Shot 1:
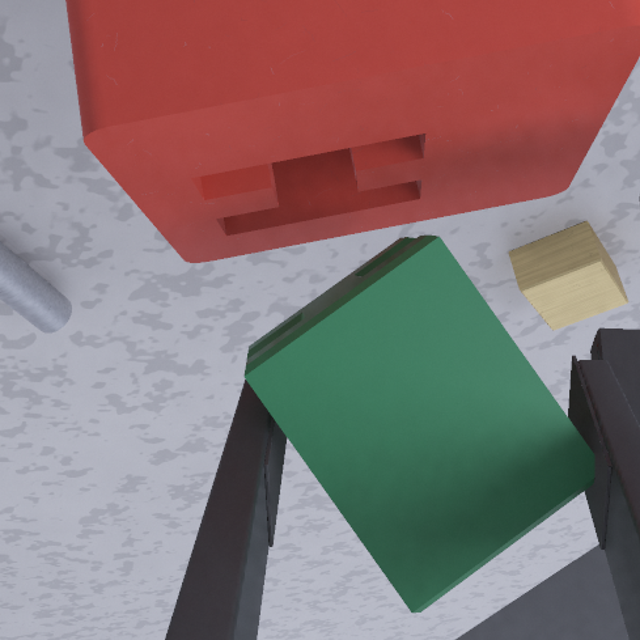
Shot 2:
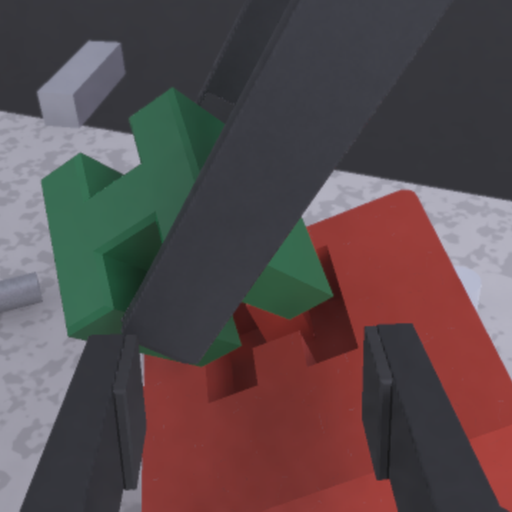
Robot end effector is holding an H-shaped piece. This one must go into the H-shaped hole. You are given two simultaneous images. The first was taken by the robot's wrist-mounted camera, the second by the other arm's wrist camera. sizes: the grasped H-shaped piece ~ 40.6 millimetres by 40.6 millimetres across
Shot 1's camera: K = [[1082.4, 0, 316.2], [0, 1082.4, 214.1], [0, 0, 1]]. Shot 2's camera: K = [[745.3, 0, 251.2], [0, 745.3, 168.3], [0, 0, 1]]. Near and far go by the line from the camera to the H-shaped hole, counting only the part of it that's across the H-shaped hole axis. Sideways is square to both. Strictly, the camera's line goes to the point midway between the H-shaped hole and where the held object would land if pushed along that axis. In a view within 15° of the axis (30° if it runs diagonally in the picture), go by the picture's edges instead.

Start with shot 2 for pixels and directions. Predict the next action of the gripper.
Swing the H-shaped piece's back end 20° to the right and 22° away from the viewer, pivoting on its leading end. Move the H-shaped piece 0.8 mm to the left and 0.8 mm toward the viewer. Then slide it straight in.
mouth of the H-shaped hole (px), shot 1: (316, 189)
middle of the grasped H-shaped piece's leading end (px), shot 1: (330, 295)
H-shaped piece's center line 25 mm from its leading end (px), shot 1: (408, 404)
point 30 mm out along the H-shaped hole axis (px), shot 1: (344, 341)
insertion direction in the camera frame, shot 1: [-0.18, -0.95, 0.27]
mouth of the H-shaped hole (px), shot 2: (271, 318)
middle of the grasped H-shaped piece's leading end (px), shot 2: (244, 264)
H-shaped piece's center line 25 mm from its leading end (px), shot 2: (189, 239)
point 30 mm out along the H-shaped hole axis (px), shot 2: (229, 243)
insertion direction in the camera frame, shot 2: [0.38, 0.75, 0.54]
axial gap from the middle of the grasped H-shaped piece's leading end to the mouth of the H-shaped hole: 21.0 mm
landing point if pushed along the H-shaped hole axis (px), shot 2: (273, 315)
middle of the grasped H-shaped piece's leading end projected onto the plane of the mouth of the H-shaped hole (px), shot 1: (311, 189)

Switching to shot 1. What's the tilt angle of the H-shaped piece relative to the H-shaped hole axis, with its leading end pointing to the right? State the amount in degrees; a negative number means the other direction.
-25

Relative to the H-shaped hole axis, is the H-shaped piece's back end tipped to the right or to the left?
right
